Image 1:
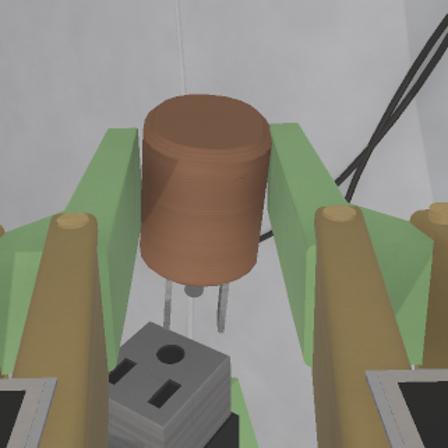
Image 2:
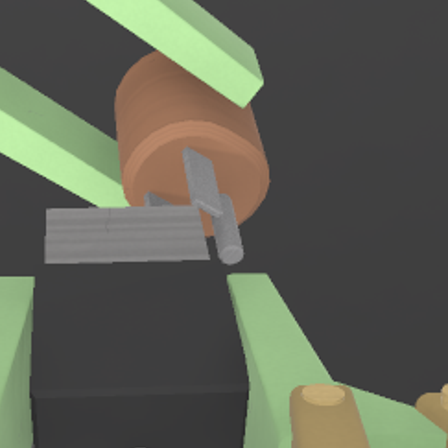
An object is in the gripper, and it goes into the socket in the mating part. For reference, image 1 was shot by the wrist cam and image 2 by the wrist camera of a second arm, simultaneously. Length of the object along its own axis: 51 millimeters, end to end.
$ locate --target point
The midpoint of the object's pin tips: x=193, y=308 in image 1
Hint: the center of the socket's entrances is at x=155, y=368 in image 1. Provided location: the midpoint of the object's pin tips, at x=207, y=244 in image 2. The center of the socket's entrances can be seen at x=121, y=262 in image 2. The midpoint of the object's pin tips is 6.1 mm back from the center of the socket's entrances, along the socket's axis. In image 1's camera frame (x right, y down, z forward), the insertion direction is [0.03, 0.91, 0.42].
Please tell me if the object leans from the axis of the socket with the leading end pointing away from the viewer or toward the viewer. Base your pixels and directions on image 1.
away
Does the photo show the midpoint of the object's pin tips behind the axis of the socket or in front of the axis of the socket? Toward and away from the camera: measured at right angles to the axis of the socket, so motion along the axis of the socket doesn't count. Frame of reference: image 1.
behind
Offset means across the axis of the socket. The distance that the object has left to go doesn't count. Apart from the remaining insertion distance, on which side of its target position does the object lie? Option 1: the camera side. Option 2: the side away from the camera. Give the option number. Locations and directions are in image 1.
2
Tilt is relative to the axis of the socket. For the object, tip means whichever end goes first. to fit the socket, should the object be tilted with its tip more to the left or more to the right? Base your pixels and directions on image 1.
right
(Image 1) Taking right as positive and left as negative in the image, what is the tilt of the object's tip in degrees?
-4.7°
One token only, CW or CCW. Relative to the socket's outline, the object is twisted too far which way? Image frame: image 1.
CCW
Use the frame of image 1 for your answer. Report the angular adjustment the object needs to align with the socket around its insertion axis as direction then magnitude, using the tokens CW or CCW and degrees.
CW 34.2
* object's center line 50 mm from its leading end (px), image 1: x=208, y=124
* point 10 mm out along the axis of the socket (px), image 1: x=153, y=333
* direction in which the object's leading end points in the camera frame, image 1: [-0.05, 0.87, 0.48]
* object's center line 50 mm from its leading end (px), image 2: x=180, y=103
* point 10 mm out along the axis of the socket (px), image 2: x=119, y=232
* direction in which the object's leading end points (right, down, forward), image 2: [0.05, 0.70, -0.71]
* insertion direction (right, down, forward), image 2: [0.04, 0.62, -0.79]
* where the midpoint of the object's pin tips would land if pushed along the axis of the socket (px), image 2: x=212, y=262
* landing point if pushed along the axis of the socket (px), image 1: x=194, y=328
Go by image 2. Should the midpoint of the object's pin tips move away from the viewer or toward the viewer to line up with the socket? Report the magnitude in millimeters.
toward, 3.3 mm
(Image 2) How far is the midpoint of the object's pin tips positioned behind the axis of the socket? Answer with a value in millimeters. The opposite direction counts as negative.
3.3
